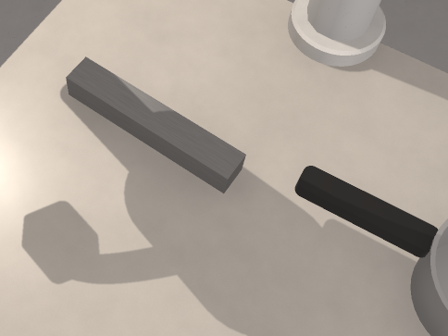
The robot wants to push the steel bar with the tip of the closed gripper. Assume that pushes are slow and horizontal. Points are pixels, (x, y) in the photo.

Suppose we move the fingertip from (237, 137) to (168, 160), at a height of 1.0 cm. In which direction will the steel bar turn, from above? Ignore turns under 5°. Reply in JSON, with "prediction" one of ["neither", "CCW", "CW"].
{"prediction": "CW"}
